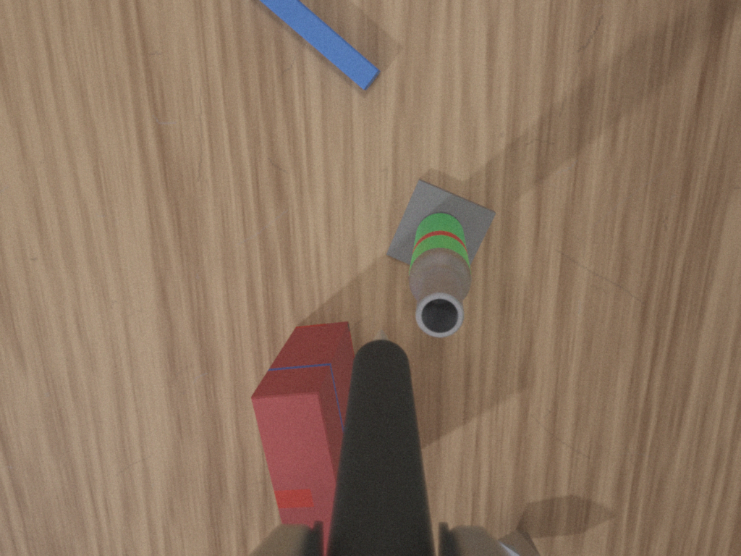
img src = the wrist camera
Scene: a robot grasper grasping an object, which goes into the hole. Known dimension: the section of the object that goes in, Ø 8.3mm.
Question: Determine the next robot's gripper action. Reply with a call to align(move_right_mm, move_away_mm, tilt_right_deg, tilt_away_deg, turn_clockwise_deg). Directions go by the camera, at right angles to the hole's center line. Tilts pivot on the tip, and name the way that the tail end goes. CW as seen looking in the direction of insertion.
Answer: align(13.9, -2.5, -5, 6, 0)
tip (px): [381, 332]
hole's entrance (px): [439, 316]
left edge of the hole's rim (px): [421, 313]
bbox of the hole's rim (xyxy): [421, 298, 458, 333]
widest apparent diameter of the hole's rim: 37 px
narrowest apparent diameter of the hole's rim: 34 px
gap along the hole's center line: 9.8 mm
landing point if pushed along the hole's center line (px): [384, 317]
